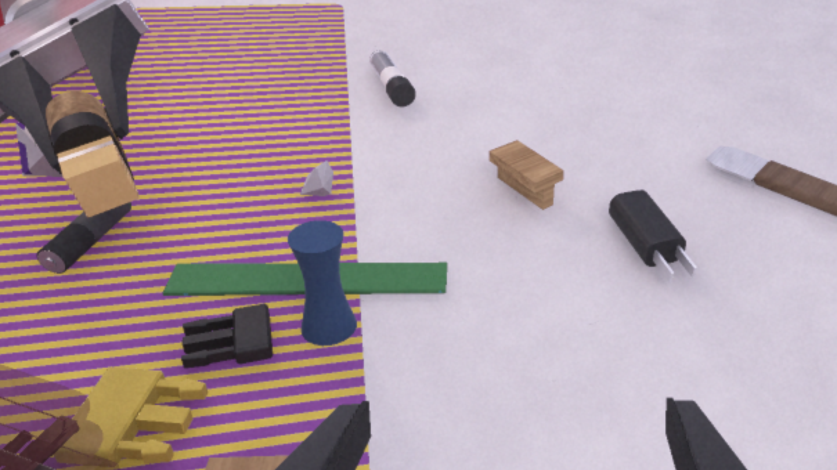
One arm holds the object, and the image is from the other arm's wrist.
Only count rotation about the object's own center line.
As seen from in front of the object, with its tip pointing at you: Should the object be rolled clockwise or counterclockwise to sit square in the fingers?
Counterclockwise

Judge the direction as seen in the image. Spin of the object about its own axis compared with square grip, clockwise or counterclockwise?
Clockwise

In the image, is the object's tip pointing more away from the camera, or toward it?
Toward

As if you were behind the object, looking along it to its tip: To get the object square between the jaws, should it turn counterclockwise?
No
